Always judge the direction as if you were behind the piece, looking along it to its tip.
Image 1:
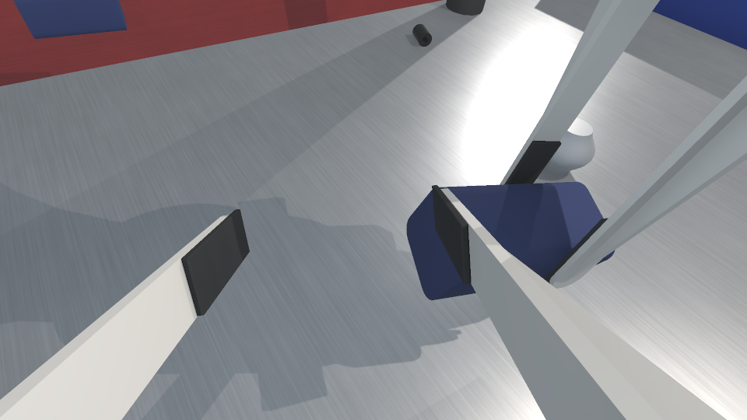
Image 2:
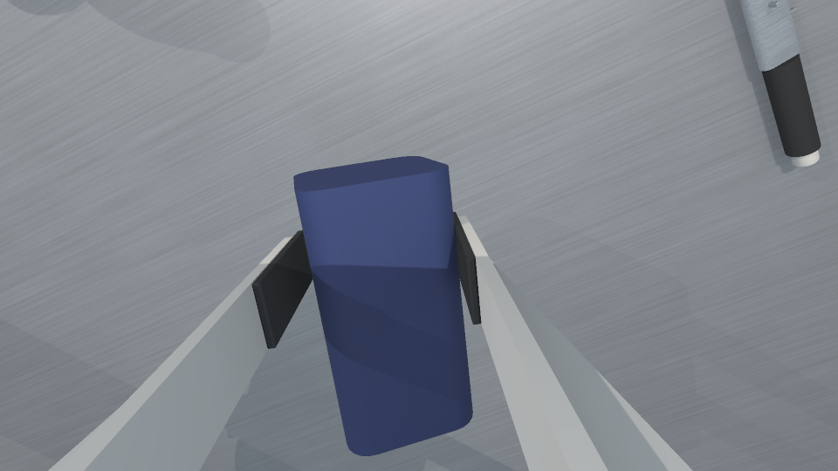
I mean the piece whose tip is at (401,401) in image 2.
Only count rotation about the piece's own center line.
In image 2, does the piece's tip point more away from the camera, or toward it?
Away
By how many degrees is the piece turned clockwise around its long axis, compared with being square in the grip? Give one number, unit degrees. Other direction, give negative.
-14.6
